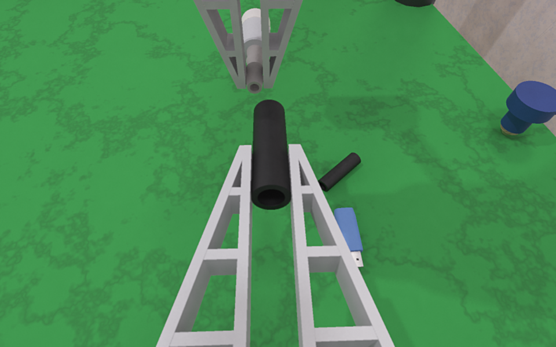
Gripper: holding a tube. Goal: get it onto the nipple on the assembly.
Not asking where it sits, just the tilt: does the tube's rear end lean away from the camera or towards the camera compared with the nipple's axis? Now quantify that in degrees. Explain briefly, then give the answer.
If it were straight, the tube would be seen about 42° from end-on
It's seen about 36° from end-on
Its rear end leans 42 - 36 = 6° towards the camera, so its leading end points away from the camera
Answer: 6° towards
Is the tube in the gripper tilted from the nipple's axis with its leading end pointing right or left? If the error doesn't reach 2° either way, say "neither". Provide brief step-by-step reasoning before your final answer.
Leading end at (269, 112)
30 mm back along its center line: (270, 165)
If it were straight, that would be at (270, 171)
The difference has a component of 0.2 px left
At about 2.93 px/mm, that's 0.2 / 2.93 = 0.1 mm
Its rear end leans asin(0.1 / 30) = 0° that way
Answer: neither
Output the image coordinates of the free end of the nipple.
(254, 87)
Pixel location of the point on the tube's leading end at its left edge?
(253, 112)
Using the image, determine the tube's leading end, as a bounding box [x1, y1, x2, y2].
[253, 99, 284, 124]
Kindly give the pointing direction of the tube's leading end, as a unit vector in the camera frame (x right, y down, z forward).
[-0.03, -0.73, 0.68]
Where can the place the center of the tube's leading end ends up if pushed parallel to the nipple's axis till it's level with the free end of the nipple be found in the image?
(268, 88)
